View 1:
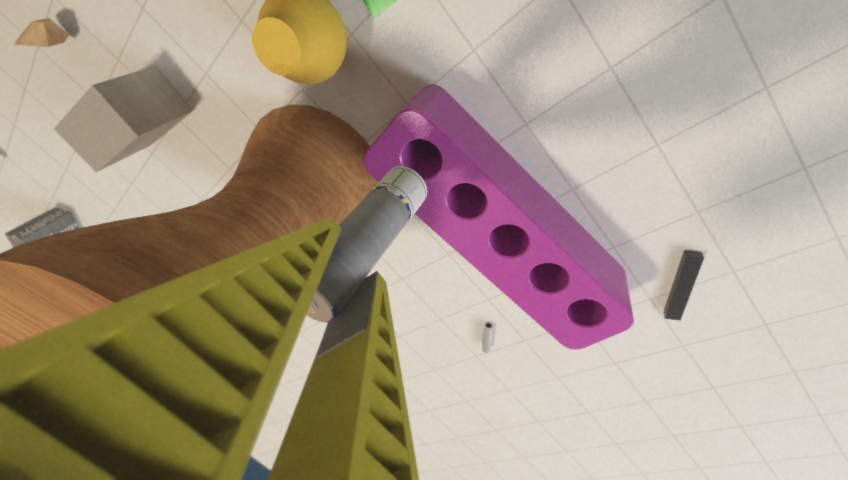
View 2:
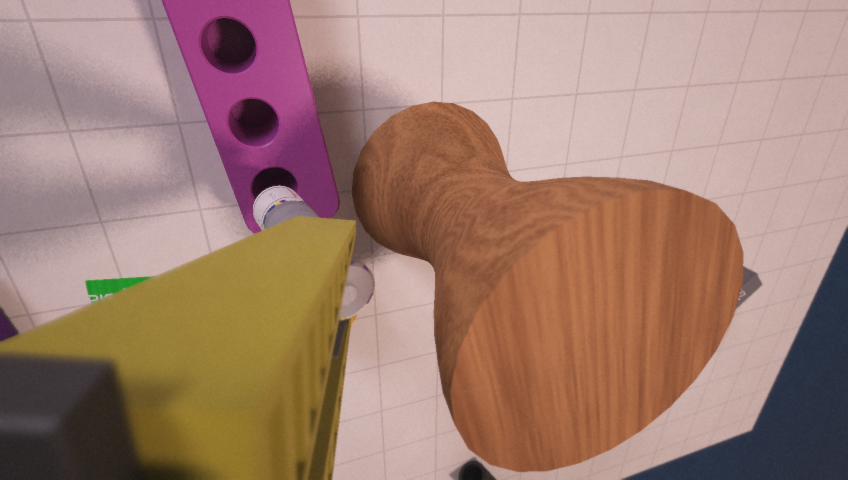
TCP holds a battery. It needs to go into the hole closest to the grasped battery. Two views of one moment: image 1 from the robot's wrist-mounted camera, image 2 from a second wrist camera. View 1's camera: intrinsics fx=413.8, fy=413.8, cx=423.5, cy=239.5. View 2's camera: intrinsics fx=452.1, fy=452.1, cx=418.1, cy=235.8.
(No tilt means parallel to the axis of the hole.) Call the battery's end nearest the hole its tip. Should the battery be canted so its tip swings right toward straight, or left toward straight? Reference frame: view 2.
Right

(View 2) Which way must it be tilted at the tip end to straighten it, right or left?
right

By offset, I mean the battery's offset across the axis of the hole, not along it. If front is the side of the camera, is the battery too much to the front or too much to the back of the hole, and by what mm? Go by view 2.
Too much to the front, 1.0 mm.

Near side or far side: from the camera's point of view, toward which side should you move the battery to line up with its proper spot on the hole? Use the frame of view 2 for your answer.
Far side

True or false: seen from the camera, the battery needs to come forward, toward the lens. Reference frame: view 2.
False
